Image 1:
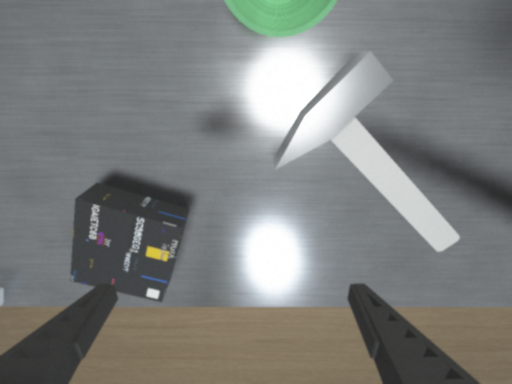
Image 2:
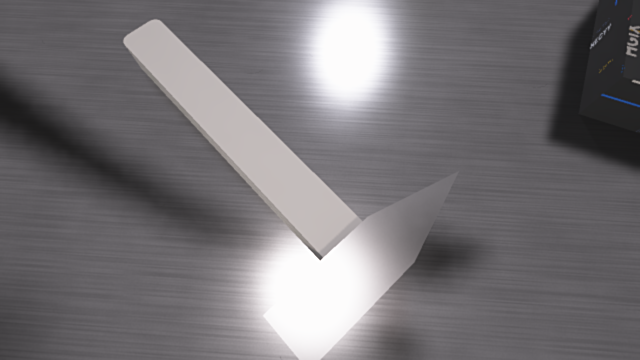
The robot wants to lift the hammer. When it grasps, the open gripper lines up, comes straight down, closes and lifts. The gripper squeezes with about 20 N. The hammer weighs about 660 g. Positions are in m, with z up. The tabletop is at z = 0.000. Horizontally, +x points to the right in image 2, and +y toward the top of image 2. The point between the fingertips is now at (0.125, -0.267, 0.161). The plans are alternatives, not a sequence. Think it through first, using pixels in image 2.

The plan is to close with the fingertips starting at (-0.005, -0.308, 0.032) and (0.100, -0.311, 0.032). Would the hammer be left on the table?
Open fingertips: (246, 236) and (479, 242)
Their height above the table: 0.032 m
Way in: clear.
Between the pads: nothing. They close 0.003 m short of it.
Answer: Yes

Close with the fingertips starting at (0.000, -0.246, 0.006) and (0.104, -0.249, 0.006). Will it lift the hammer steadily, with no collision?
Open fingertips: (270, 142) and (451, 146)
Their height above the table: 0.006 m
Way in: a finger hits the hammer at (264, 124).
Answer: No.
